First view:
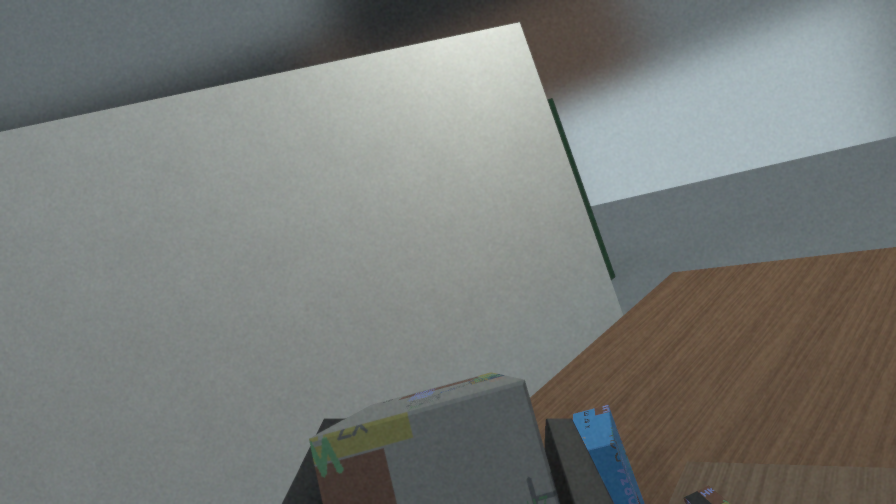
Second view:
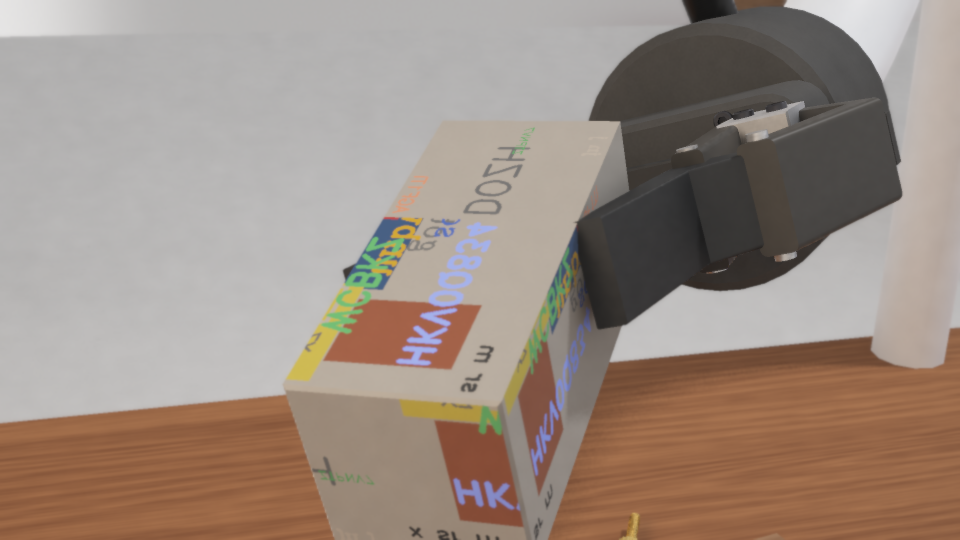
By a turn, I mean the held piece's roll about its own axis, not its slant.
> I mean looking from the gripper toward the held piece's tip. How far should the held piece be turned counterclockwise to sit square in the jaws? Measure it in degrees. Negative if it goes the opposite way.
-15

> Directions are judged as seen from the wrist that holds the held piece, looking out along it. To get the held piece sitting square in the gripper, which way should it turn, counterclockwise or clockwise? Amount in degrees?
15 deg clockwise
